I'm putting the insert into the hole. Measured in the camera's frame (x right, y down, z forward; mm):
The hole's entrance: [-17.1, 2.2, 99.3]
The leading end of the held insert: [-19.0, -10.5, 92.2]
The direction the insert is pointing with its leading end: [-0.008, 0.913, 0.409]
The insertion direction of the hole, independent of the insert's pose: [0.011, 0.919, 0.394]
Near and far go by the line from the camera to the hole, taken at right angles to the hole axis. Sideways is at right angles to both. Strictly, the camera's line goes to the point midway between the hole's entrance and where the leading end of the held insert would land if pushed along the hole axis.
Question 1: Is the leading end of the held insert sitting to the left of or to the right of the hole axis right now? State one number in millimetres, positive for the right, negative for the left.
-2.0
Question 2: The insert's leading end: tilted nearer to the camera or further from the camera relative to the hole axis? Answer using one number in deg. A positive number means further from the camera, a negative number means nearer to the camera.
1
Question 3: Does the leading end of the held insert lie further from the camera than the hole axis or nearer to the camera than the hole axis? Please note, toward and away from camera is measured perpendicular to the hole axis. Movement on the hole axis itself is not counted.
Nearer
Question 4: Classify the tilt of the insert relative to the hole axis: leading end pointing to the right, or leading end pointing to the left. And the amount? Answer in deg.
Left, 1°
